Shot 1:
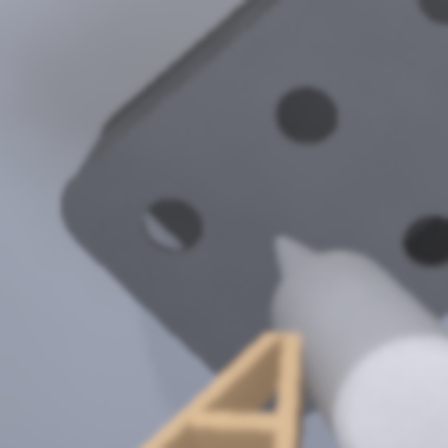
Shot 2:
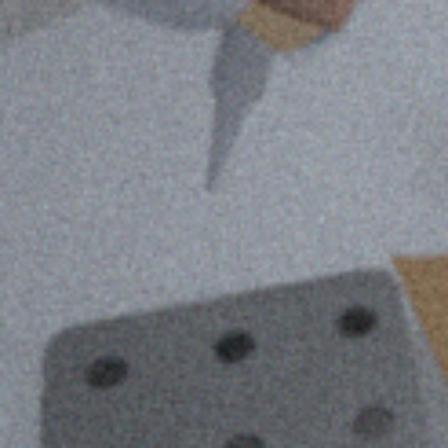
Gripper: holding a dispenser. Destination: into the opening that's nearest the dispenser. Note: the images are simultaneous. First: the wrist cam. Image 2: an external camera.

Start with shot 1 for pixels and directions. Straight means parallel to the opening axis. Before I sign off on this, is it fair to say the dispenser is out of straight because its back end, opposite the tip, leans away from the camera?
No

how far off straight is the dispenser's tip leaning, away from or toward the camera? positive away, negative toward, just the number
+15°

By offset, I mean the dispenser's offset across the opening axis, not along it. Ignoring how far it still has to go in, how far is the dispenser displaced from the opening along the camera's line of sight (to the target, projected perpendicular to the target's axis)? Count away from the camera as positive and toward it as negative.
-2.9 mm

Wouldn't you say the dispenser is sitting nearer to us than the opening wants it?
Yes

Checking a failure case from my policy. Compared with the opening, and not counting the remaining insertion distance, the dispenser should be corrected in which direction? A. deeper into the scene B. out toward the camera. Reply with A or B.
A

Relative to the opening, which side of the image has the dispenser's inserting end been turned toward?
Left

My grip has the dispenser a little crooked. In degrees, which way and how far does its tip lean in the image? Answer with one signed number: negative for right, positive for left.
11°

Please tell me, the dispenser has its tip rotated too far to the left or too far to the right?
Too far to the left.
